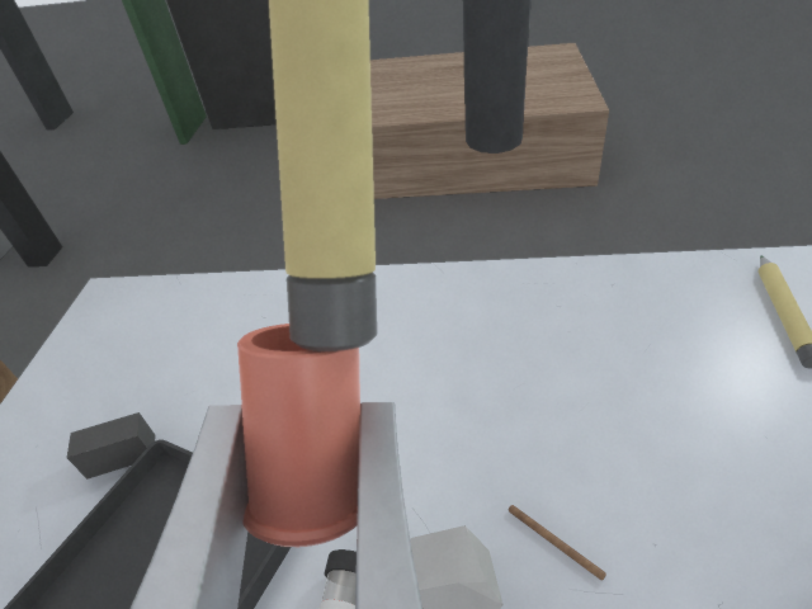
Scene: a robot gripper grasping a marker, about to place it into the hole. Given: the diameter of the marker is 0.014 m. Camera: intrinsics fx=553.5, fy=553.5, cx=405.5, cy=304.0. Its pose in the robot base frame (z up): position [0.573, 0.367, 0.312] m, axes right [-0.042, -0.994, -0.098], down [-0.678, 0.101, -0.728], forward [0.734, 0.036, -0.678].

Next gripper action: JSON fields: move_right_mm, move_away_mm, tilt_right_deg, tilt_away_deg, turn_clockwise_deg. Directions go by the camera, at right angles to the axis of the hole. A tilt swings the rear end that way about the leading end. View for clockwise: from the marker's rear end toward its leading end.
{"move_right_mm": -5.7, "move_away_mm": 3.8, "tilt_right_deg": 1, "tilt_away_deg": -1, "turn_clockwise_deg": 0}
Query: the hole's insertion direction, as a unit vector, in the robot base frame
[-0.49, 0.11, -0.86]
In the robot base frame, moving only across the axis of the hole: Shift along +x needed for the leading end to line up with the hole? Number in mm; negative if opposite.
2.7
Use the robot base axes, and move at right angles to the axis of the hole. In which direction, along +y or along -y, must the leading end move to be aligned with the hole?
+y
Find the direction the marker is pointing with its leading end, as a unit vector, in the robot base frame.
[-0.50, 0.09, -0.86]
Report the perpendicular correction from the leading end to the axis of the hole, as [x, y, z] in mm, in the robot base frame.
[2.7, 6.2, -0.8]
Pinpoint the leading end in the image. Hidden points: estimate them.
[334, 340]
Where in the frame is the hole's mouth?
[299, 337]
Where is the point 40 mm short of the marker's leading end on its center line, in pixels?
[322, 77]
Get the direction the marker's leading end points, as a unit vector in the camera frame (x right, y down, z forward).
[0.01, 0.98, 0.22]
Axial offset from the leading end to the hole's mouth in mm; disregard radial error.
0.3 mm
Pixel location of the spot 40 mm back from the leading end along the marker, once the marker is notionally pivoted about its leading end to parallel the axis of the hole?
[326, 76]
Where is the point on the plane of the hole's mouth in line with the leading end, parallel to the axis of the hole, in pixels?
[334, 341]
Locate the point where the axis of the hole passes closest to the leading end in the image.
[299, 335]
